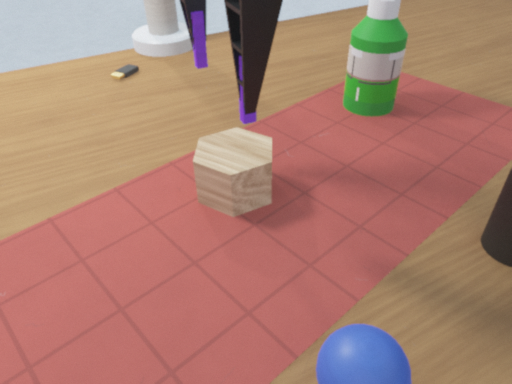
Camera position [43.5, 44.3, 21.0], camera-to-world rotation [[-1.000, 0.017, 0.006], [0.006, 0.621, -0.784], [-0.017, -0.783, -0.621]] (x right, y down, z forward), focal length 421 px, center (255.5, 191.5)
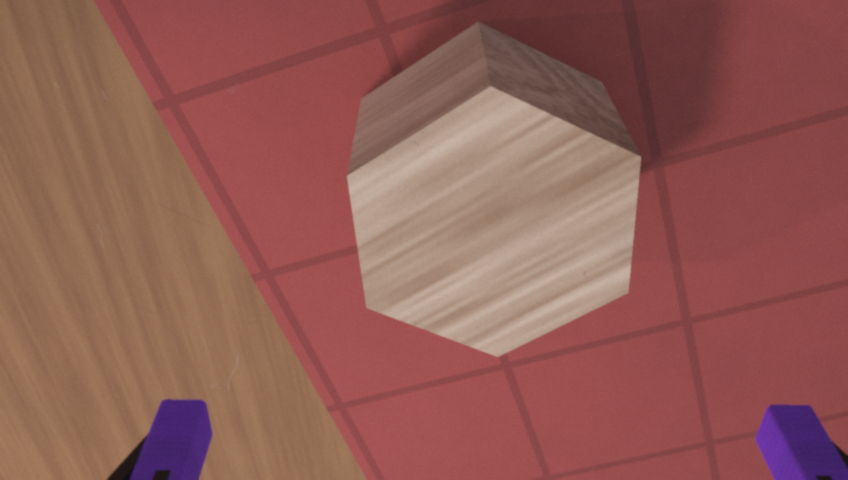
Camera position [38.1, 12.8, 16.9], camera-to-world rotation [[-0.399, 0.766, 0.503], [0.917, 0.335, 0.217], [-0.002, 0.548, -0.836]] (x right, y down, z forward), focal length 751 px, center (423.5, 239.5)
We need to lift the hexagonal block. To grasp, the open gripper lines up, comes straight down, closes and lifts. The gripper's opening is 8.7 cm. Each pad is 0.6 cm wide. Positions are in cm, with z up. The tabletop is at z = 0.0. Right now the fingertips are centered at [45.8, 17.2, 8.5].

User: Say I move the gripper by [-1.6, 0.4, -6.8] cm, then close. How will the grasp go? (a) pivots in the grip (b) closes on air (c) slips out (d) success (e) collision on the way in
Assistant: d
